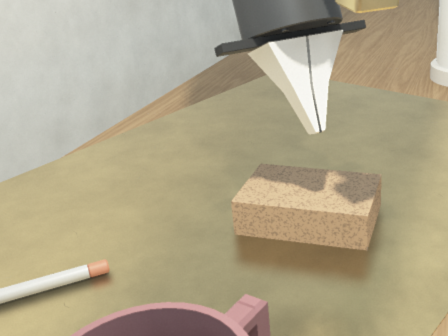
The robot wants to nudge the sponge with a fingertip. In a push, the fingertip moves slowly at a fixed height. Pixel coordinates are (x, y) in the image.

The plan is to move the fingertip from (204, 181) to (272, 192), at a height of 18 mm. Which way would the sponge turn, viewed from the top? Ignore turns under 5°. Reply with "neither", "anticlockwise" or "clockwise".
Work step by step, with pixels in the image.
In the image, it goes mostly right.
The center of mass is at (309, 203). Projected to the push's height, it's at (309, 198).
The push's line passes through the center of mass.
Pushing right, through the center of mass, slides it with almost no turn.
Answer: neither
